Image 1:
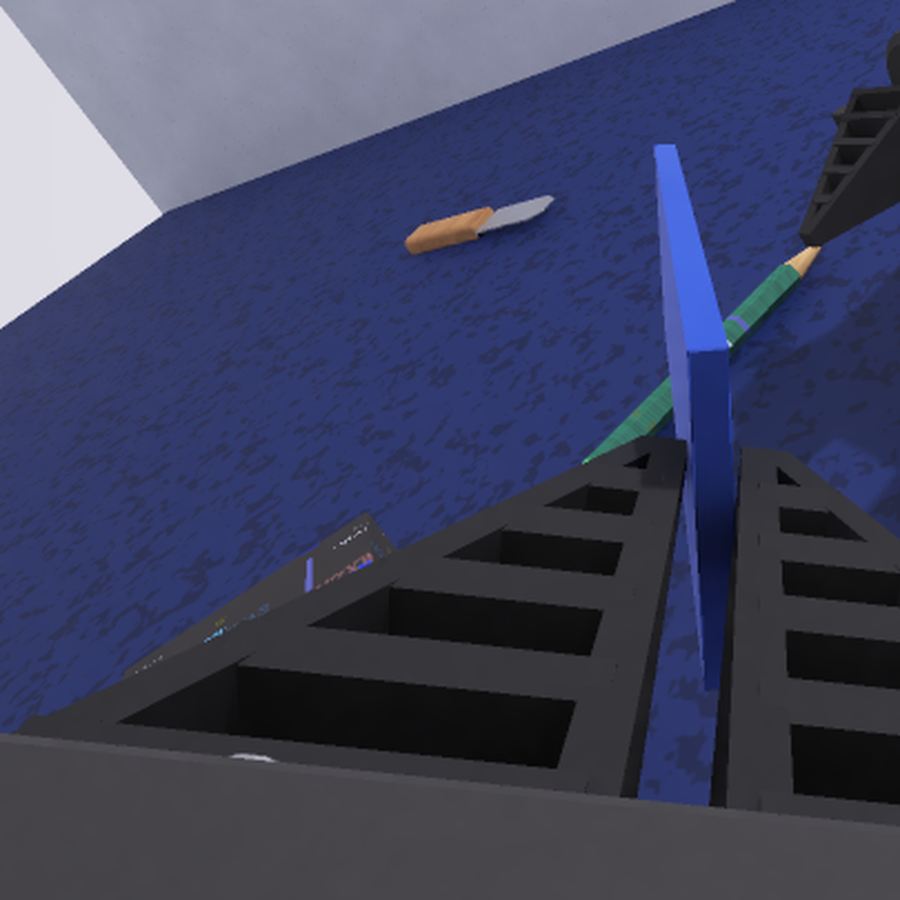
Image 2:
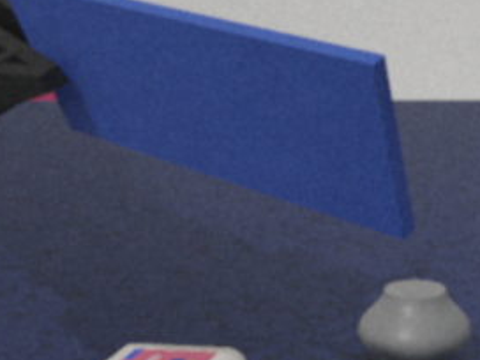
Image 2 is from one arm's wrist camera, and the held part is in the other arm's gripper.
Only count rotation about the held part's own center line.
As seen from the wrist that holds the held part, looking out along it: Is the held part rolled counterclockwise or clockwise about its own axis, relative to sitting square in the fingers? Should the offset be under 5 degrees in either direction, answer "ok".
counterclockwise
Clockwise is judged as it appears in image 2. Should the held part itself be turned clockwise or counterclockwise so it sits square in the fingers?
counterclockwise
